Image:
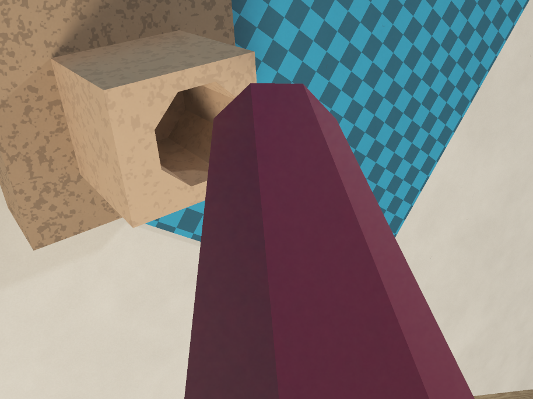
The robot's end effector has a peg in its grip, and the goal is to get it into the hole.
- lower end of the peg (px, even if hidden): [273, 141]
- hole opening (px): [203, 135]
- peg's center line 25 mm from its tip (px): [281, 188]
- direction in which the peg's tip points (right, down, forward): [0.00, -0.48, 0.88]
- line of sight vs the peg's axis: 22°
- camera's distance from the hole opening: 15.8 cm
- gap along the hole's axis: 34 mm
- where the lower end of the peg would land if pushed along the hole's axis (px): [202, 106]
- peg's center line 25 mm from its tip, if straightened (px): [347, 177]

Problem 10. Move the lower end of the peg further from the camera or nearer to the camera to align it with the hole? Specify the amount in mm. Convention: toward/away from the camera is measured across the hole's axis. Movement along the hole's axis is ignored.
5 mm further

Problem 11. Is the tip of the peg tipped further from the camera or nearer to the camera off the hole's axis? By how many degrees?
28° further

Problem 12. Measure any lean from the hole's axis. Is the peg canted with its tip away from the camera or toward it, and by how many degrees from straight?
Tip away from the camera, 28°

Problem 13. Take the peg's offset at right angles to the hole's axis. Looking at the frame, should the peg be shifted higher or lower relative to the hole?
Lower

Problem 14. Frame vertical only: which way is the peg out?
Toward the top
